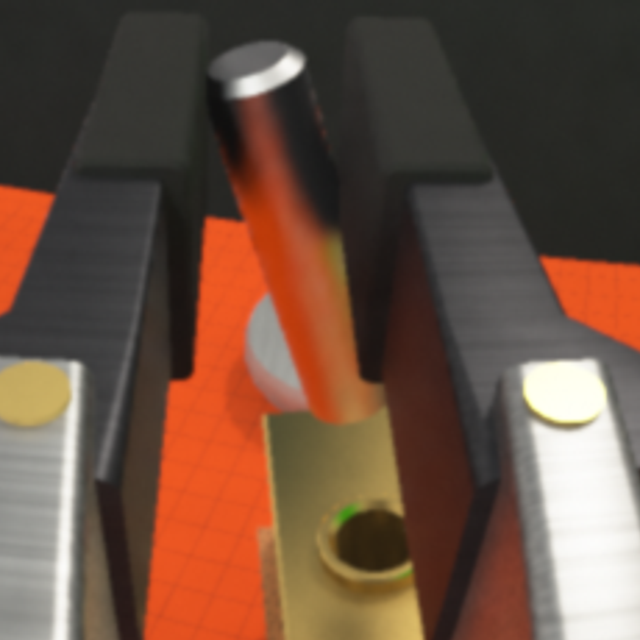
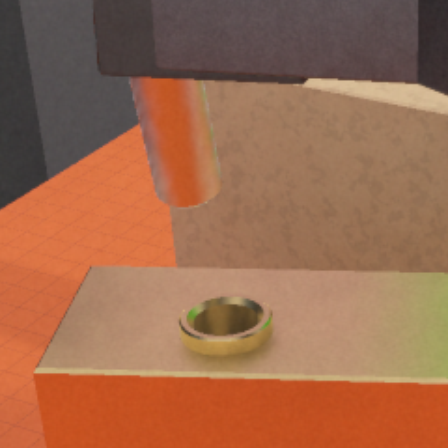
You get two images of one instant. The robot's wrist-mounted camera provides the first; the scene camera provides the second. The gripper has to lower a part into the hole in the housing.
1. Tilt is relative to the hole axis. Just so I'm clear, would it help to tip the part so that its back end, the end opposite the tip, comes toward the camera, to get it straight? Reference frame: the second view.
No

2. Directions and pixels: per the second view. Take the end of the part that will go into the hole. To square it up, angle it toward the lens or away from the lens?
Toward the lens

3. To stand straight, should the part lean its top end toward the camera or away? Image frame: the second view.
away

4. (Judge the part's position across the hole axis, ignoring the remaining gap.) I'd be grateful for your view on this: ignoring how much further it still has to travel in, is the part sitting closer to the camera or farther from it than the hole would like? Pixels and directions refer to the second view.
closer

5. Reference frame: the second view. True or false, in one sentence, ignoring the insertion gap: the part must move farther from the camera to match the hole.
True, it must move farther from the camera.

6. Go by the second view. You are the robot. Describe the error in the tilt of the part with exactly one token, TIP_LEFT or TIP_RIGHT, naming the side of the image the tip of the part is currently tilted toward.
TIP_RIGHT

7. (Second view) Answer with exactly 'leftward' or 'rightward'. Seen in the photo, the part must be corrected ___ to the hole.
rightward
